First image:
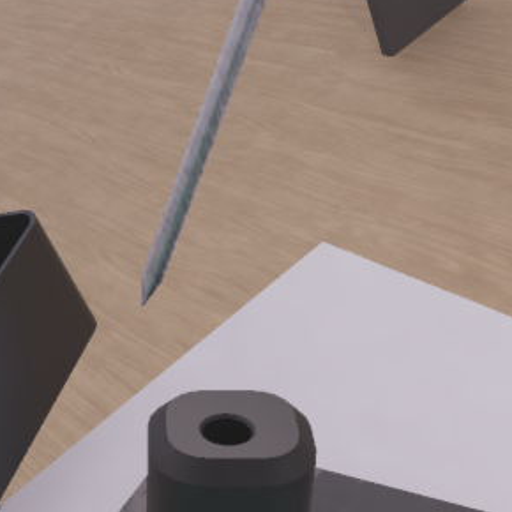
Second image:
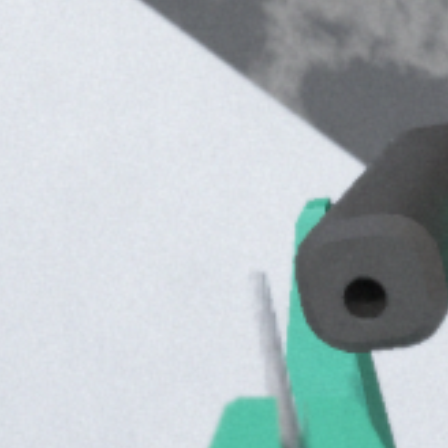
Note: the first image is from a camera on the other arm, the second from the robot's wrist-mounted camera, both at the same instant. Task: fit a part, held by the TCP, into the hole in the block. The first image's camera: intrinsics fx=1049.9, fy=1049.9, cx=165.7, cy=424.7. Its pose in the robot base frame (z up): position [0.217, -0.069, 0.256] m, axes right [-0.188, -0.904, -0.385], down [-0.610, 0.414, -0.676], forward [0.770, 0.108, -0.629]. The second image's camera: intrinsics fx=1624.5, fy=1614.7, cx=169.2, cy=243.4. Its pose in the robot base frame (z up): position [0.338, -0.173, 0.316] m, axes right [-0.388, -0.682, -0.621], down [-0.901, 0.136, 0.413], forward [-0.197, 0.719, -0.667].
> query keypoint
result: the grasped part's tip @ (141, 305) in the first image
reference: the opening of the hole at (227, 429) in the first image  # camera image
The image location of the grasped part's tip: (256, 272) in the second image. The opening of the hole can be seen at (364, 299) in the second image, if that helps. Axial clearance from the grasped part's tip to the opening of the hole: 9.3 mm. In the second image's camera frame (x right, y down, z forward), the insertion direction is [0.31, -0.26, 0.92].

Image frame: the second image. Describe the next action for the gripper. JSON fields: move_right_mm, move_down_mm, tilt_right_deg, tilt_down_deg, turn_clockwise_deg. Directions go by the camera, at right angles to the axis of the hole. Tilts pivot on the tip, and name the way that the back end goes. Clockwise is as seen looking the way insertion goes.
{"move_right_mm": 9.3, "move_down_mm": 4.9, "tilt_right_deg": -18, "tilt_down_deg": 2, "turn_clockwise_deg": 0}
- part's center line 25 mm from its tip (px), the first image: (236, 47)
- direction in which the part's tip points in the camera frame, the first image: [-0.32, 0.77, 0.56]
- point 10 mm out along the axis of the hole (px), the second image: (344, 328)
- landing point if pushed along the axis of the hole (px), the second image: (278, 248)
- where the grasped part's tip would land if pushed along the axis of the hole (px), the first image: (141, 389)
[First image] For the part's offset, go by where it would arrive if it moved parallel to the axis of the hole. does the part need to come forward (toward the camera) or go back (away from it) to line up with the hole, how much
forward, 6.4 mm
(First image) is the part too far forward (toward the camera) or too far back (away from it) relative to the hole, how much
too far back, 6.4 mm
